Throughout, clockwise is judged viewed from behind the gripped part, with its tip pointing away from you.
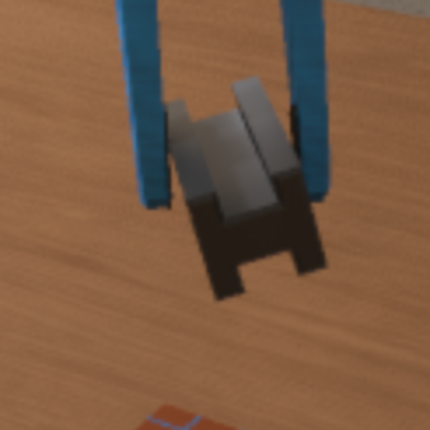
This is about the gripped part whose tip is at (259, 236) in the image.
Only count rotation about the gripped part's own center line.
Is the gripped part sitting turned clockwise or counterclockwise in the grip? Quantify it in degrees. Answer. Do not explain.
15 degrees clockwise

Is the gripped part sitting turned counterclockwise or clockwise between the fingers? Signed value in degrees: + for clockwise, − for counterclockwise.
15
